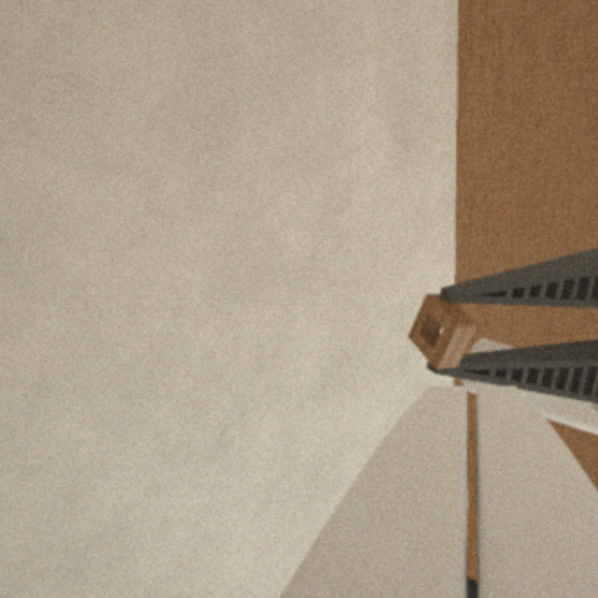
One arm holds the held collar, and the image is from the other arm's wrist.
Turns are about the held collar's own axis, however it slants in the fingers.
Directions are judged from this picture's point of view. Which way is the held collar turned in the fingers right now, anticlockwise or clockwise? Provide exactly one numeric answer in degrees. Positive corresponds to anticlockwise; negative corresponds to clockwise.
-19
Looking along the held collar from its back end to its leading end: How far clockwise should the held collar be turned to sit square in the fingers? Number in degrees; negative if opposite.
+19
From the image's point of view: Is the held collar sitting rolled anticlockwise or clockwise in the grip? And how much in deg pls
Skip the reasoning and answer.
Clockwise, 19°
